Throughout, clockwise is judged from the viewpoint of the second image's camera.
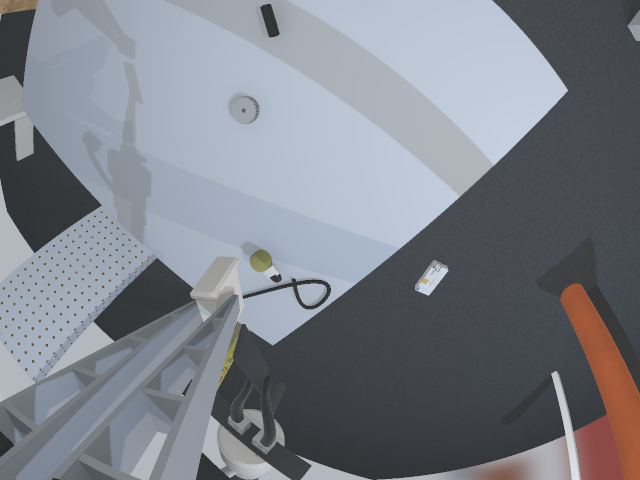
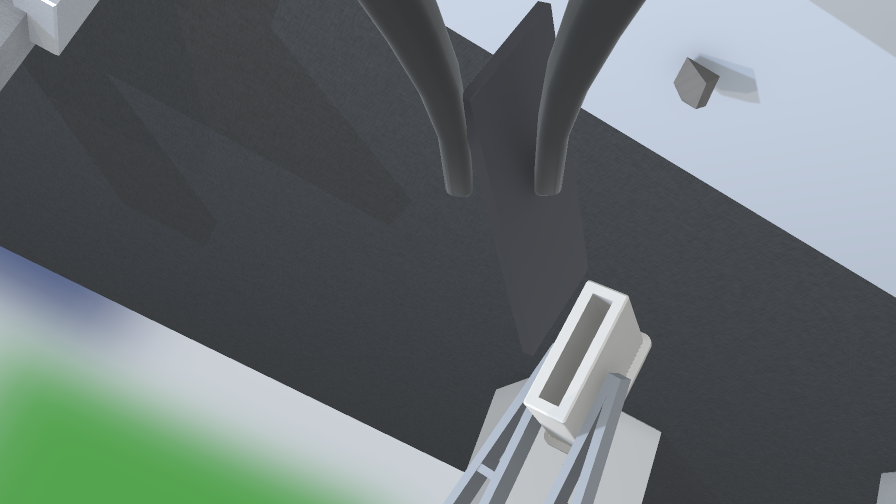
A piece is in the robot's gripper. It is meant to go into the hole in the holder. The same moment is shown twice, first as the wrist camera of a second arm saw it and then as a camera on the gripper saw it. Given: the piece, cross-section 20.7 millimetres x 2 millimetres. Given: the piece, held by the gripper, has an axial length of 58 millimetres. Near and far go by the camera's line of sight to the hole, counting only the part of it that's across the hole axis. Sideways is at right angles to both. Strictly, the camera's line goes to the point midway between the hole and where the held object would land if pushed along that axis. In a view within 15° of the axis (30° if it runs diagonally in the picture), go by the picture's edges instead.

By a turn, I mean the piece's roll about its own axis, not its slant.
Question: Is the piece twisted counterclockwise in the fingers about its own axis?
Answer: no
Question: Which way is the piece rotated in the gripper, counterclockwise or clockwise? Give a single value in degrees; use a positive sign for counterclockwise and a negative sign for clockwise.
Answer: -31
